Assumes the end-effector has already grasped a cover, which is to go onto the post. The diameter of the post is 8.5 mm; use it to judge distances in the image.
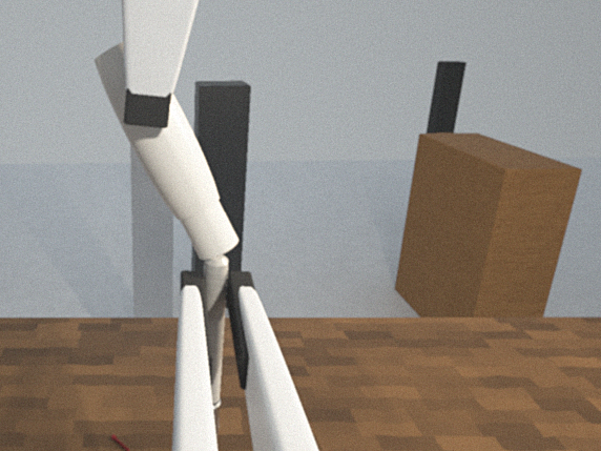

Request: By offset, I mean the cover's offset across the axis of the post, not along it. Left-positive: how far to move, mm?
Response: 0.7 mm
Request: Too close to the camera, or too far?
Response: Too close.
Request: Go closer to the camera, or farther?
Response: Farther.
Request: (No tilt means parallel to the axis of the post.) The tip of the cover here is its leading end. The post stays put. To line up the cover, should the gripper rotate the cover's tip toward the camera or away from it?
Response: Rotate the tip 9° away from the camera.
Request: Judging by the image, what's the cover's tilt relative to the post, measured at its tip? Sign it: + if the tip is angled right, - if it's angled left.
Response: 29°
